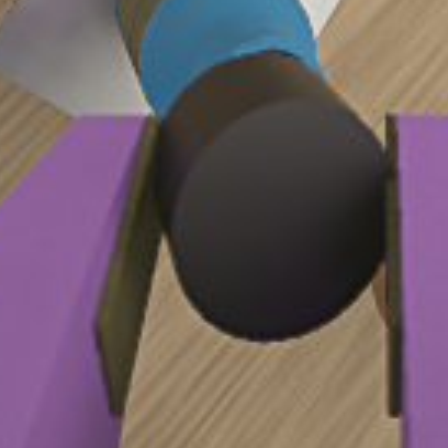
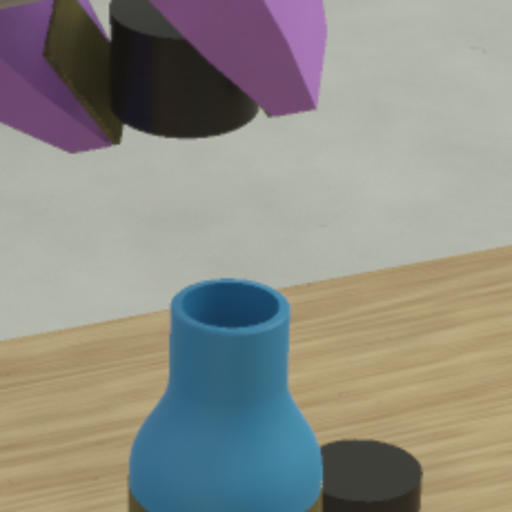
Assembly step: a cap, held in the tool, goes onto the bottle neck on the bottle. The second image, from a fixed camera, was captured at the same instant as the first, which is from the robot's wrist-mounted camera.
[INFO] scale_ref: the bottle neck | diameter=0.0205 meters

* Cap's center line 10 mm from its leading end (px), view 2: (185, 51)
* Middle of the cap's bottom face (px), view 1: (251, 153)
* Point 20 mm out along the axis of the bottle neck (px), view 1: (301, 142)
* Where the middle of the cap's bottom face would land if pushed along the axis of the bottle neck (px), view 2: (181, 284)
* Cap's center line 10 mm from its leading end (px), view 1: (270, 187)
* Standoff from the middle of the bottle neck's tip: 33.5 mm
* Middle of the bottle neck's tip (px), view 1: (268, 102)
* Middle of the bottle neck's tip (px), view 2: (230, 304)
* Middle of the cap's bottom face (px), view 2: (185, 105)
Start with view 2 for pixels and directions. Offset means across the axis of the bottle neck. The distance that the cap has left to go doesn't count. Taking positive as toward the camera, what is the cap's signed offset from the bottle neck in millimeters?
-7.1 mm
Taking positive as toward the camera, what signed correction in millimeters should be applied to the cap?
+7.1 mm
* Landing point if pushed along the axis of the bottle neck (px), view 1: (205, 83)
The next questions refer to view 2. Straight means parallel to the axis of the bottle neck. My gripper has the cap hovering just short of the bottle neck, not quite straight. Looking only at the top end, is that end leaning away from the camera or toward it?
Toward the camera.
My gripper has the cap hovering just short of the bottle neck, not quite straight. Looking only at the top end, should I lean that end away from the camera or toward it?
Away from the camera.
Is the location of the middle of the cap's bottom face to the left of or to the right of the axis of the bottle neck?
Left
